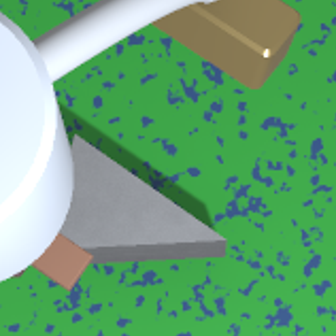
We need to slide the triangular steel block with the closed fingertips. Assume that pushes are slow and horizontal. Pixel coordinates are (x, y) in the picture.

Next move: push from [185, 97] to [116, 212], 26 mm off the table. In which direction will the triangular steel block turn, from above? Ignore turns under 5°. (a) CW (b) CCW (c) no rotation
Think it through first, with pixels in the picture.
In the picture, it goes mostly down.
The center of mass is at [115, 217].
The push's line passes through the center of mass.
Pushing down, through the center of mass, slides it with almost no turn.
Answer: c
